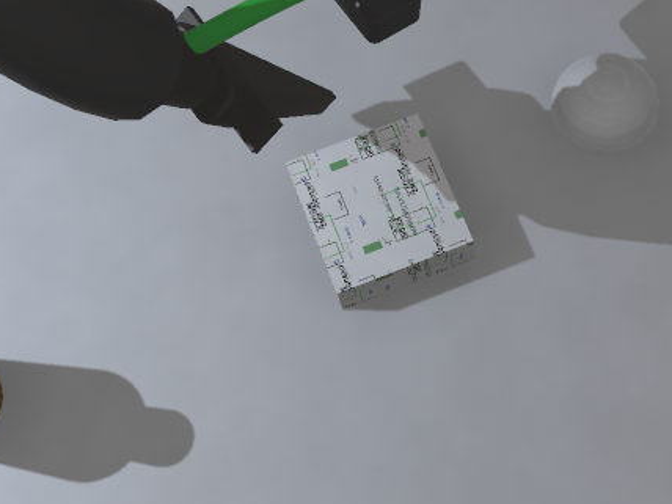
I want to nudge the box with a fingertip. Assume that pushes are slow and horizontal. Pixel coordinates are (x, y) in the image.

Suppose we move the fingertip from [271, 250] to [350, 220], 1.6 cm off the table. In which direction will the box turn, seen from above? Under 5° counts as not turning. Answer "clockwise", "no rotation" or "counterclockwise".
no rotation
